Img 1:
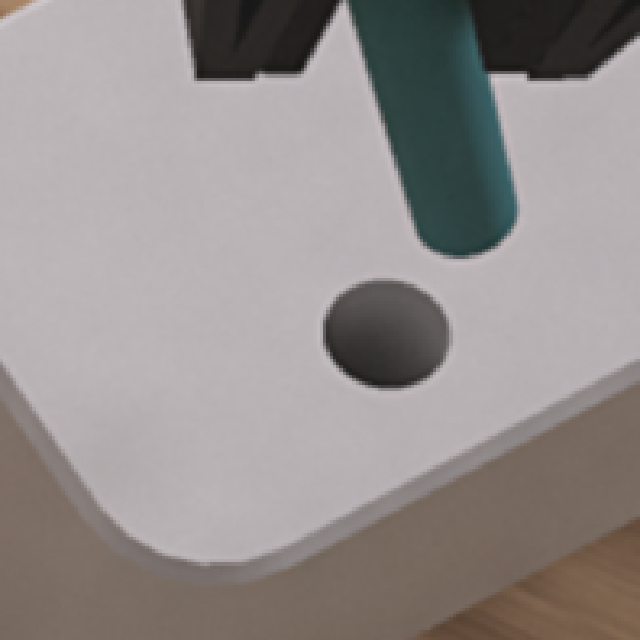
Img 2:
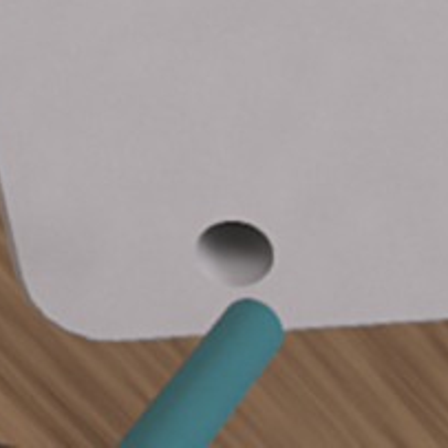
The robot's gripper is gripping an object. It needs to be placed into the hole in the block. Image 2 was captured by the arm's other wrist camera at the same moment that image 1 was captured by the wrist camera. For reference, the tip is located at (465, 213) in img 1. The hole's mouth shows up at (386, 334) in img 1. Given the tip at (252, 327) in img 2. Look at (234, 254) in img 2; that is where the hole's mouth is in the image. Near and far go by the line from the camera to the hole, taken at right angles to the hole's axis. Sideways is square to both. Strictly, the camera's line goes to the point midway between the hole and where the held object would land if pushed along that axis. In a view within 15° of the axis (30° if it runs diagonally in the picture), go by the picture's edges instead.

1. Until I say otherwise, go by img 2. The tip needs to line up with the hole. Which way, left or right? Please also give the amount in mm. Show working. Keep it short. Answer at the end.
Tip at (252, 327), hole at (234, 254)
Gap along the axis ≈ 12.1 mm
Pushed straight in, it lands at (260, 247)
Its miss has a component of 25.2 px right
Scale that way ≈ 10.96 px/mm
Offset = 25.2 / 10.96 = 2.3 mm
Final answer: left, 2.3 mm
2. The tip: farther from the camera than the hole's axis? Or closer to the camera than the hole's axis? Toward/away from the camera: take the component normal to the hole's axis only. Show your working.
Img 2: tip at (252, 327), hole at (234, 254)
Img 1: tip at (465, 213), hole at (386, 334)
Let g be the gap along the axis, d the offset away from img 2's camera, and s the offset to the right in img 2
s ≈ 2.3 mm
In img 2 it looks 5.9 mm out along the axis: 0.56 g + 0.83 d - 0.01 s = 5.9
In img 1 it looks 7.7 mm out along the axis: 0.46 g - 0.65 d + 0.61 s = 7.7
Solving: g = 12.2 mm, d = -1.1 mm
Final answer: closer
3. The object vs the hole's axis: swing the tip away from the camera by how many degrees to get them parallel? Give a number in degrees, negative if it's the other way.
-6
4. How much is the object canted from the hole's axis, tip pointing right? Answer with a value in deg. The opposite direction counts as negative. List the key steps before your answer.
Tip at (252, 327)
10 mm back along its center line: (209, 383)
If it were straight, that would be at (245, 402)
The difference has a component of 37.8 px left
At about 12.46 px/mm, that's 37.8 / 12.46 = 3.0 mm
Its rear end leans asin(3.0 / 10) = 17° that way, so its tip points right
Final answer: 17
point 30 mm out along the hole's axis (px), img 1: (512, 78)
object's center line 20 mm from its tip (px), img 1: (419, 37)
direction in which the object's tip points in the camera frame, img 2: [0.42, -0.26, 0.87]
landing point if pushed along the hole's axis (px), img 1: (417, 307)
